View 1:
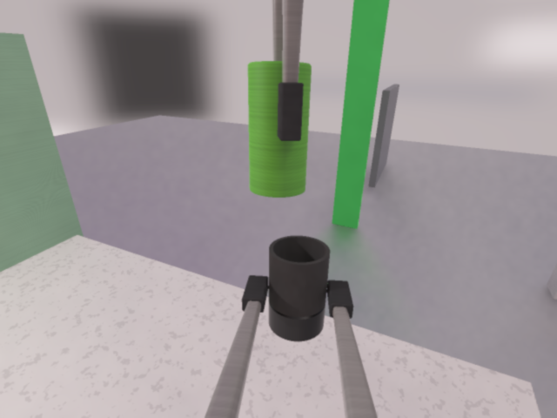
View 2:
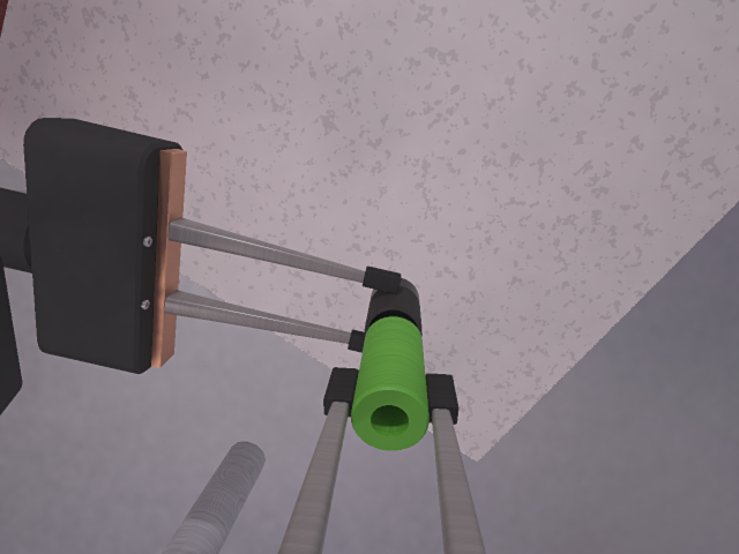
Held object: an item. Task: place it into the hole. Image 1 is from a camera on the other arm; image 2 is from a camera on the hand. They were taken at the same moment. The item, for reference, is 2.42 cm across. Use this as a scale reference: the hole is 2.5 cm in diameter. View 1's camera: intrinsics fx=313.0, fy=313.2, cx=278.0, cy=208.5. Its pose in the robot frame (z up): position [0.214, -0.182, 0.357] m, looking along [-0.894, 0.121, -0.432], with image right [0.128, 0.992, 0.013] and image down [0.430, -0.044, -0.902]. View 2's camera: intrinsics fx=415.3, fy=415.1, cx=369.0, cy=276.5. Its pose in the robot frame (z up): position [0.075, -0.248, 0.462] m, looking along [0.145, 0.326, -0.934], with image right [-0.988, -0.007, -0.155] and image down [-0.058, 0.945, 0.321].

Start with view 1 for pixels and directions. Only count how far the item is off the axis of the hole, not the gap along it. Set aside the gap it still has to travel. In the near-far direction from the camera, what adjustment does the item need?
Move it farther from the camera.

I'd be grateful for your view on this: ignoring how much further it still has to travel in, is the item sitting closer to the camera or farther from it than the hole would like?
closer
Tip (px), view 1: [277, 188]
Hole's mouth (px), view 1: [299, 248]
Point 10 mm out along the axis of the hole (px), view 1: [300, 229]
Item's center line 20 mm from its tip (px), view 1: [278, 142]
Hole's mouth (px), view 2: [393, 333]
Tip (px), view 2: [393, 342]
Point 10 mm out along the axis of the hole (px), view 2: [392, 342]
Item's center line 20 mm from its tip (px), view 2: [392, 369]
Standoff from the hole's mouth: 29.6 mm
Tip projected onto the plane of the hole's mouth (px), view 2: [394, 313]
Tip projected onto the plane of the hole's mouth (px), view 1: [276, 249]
